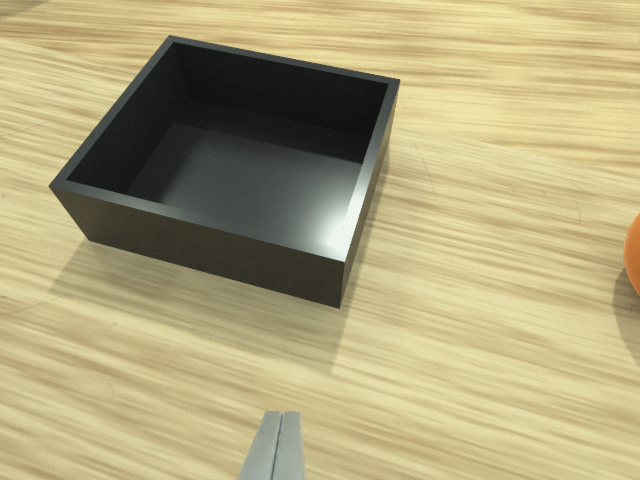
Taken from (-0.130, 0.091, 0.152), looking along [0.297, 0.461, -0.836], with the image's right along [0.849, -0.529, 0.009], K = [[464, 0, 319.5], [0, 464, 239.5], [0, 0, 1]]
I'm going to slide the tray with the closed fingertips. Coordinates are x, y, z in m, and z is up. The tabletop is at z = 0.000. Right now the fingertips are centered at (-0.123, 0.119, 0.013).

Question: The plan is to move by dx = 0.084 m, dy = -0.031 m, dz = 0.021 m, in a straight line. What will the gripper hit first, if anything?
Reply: Nothing
